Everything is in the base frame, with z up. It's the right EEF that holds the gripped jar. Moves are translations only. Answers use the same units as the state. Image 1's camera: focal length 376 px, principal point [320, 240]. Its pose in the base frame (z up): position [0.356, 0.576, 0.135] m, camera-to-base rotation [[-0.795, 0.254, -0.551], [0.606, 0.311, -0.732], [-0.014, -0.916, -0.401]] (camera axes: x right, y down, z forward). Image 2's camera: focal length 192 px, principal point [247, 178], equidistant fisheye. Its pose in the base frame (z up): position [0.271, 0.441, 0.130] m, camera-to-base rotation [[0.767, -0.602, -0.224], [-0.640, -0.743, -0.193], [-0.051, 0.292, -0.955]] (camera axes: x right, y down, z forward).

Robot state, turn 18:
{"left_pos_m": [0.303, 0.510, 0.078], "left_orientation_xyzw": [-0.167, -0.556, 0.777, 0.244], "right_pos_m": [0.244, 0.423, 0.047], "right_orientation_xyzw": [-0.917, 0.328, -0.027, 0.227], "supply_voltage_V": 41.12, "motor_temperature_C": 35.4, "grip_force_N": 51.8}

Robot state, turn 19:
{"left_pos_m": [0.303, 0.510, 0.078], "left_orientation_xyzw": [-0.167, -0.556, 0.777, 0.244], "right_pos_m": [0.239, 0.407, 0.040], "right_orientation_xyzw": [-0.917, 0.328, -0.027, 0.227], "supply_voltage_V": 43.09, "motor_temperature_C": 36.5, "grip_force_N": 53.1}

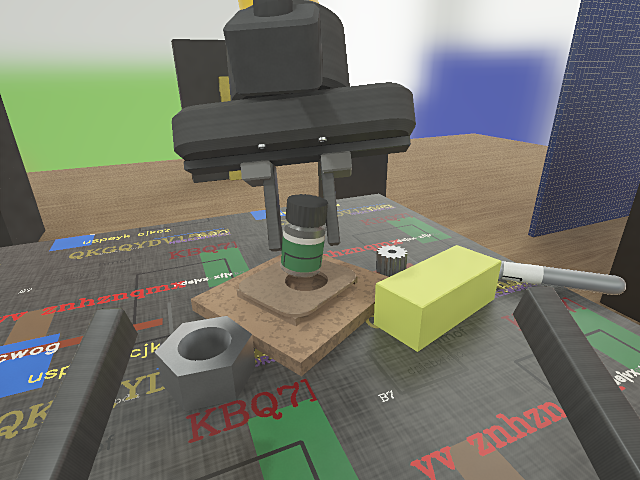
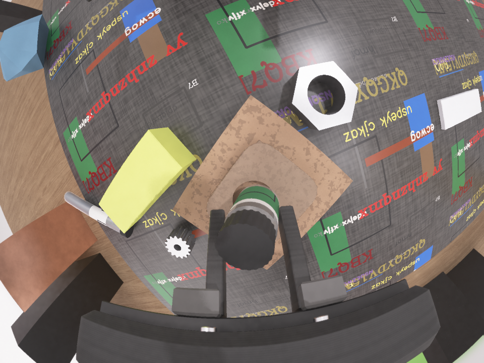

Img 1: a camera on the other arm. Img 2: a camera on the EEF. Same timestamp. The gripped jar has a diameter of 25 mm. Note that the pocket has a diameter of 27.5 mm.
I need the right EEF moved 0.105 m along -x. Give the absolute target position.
[0.134, 0.407, 0.040]
